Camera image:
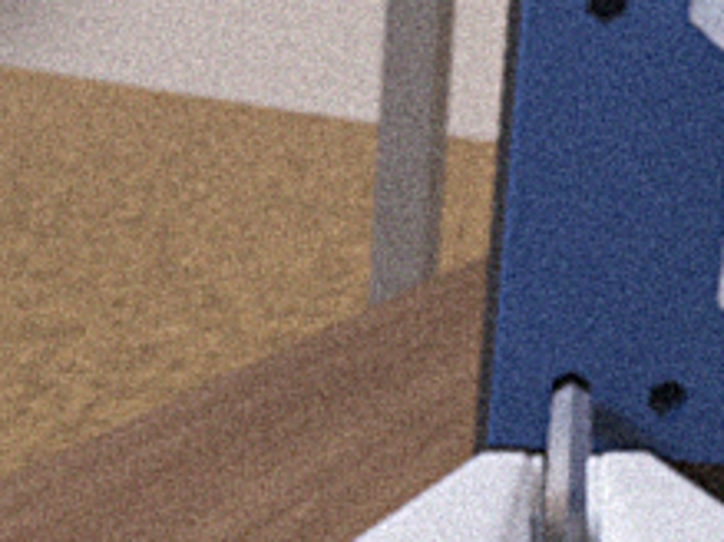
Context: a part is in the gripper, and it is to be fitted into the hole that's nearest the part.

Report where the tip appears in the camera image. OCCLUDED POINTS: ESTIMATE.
(571, 403)

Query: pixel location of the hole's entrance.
(571, 391)

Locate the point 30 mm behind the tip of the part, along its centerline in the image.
(567, 509)

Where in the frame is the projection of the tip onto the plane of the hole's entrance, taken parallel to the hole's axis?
(571, 398)

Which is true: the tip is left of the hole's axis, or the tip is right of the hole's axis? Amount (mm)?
0 mm

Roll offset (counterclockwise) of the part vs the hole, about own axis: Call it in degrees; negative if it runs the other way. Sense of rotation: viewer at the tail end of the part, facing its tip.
5

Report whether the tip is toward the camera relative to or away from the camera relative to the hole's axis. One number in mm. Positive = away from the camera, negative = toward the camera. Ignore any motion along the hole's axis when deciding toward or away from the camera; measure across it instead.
1

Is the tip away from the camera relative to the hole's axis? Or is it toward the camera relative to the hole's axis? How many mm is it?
away, 1 mm

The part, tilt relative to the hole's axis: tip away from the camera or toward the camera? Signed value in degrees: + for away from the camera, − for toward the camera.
-3

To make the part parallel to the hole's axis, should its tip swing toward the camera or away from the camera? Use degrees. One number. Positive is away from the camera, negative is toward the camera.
3

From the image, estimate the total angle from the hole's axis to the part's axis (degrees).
3°
